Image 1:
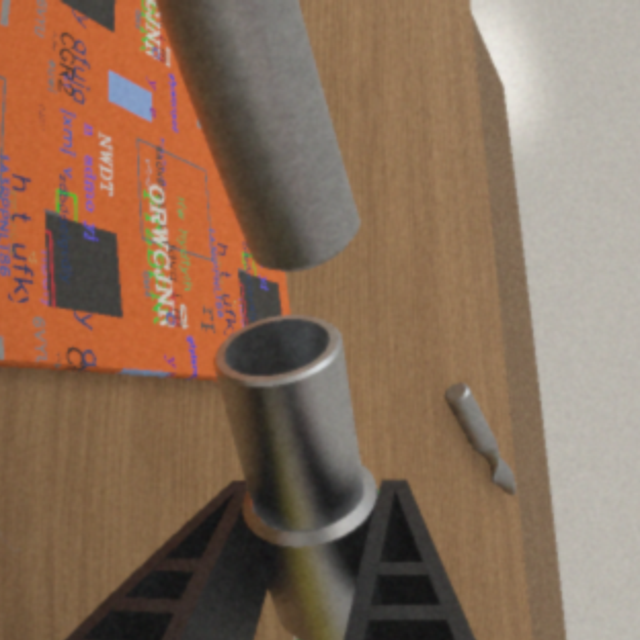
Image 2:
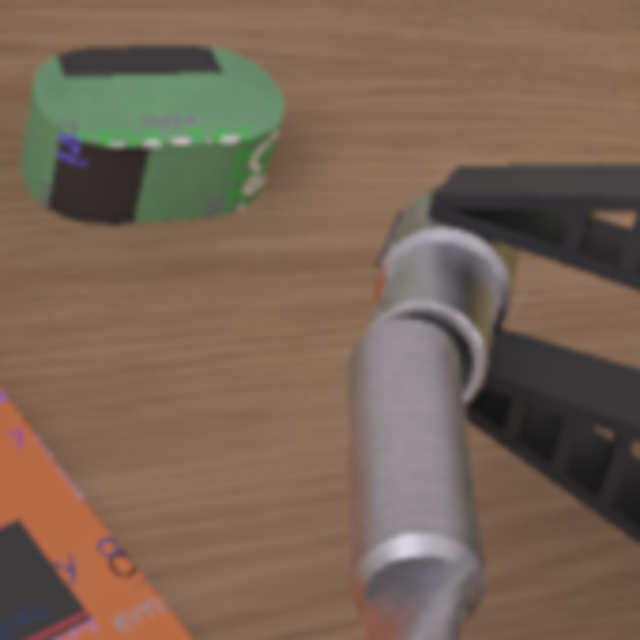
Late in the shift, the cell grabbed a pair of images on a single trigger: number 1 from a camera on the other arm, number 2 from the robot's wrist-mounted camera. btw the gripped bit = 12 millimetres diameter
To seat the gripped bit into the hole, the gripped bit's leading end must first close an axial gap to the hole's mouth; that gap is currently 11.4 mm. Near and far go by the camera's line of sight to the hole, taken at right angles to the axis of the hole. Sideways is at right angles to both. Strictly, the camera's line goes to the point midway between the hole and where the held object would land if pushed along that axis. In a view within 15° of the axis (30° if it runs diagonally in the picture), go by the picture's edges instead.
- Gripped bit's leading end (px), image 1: (307, 244)
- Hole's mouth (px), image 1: (276, 346)
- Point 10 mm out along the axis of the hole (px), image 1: (261, 266)
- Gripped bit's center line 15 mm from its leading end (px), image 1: (265, 121)
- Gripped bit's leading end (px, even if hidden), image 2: (403, 361)
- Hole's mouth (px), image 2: (422, 363)
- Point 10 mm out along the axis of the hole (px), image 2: (412, 399)
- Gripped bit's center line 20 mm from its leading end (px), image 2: (410, 474)
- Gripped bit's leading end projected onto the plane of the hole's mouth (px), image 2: (416, 321)
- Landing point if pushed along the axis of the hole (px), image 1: (321, 335)

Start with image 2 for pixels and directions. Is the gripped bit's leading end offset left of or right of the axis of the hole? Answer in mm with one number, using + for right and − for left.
-2

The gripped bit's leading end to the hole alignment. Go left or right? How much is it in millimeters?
2 mm right

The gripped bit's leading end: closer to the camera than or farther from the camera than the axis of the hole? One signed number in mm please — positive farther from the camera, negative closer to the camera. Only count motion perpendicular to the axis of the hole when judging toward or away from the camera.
-5

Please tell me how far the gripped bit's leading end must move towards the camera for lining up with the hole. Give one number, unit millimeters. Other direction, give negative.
-5

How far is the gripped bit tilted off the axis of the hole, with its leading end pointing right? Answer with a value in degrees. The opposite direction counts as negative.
-11

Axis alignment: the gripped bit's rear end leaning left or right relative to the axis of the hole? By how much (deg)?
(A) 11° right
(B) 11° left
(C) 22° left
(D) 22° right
A

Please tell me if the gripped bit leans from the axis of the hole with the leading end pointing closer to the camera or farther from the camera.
Closer

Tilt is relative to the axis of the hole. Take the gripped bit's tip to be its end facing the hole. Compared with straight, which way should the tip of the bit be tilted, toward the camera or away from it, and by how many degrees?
Away from the camera, 7°

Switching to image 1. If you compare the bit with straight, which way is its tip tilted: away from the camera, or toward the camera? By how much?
Away from the camera, 8 degrees

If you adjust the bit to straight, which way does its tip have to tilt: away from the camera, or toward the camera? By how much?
Toward the camera, 8 degrees
